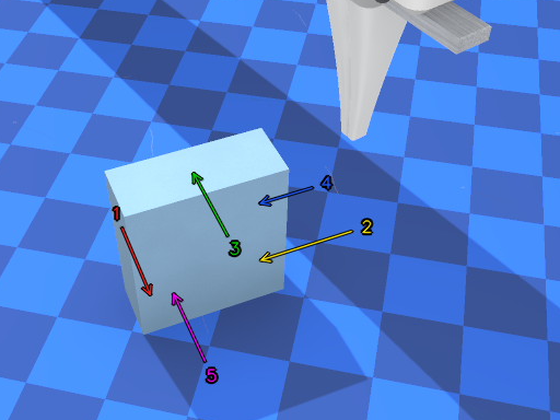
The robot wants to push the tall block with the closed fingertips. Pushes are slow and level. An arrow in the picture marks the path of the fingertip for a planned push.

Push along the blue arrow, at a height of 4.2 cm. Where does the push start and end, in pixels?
From (312, 187) to (260, 203)

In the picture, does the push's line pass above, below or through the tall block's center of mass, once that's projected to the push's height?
Through it

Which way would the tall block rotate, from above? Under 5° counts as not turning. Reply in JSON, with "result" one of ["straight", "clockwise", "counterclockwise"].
{"result": "straight"}
